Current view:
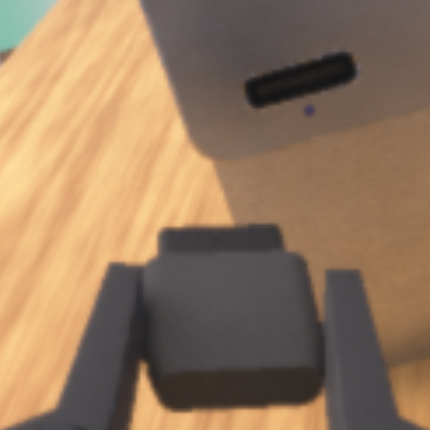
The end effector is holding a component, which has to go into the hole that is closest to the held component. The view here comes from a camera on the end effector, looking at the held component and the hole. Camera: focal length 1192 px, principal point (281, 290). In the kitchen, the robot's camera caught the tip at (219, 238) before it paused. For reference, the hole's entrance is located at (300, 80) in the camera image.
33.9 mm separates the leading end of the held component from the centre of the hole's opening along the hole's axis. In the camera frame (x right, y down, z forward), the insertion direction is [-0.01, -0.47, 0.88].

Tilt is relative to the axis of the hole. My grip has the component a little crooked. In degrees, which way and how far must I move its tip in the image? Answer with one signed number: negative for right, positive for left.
-6°

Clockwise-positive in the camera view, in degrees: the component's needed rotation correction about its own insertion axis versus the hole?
-19°

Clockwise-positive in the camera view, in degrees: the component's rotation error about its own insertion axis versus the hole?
19°

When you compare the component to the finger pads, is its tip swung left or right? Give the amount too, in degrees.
left, 6 degrees

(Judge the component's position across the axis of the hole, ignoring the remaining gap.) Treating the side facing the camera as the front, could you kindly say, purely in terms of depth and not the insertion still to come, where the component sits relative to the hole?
Behind it

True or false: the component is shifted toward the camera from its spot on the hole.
False

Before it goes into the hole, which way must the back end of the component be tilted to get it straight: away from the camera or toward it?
The back end must be tilted 9° toward the camera.

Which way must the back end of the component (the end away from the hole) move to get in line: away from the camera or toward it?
Toward it

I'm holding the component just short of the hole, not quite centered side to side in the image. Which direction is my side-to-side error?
Leftward.

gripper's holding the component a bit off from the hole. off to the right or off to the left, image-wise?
to the left

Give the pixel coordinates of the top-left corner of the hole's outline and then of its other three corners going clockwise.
(240, 80), (351, 47), (360, 80), (250, 112)

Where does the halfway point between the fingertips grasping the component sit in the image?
(233, 309)

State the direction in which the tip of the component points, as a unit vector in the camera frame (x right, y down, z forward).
[-0.12, -0.61, 0.79]

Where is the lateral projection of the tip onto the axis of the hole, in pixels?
(306, 148)

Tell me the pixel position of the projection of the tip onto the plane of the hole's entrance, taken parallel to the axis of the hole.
(225, 160)
